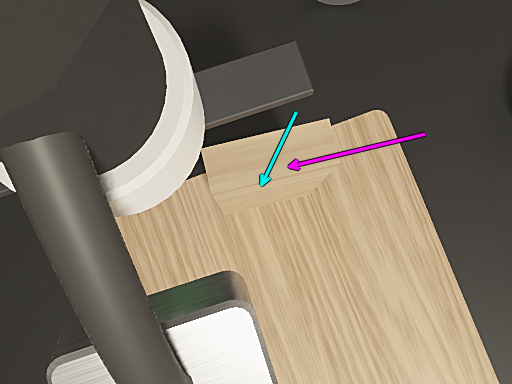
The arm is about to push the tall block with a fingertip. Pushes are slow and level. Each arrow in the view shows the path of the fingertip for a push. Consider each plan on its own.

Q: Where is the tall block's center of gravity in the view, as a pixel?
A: [266, 176]

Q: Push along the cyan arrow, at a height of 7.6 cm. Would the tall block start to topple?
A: Yes.

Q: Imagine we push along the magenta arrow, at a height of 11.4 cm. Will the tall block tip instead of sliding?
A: Yes
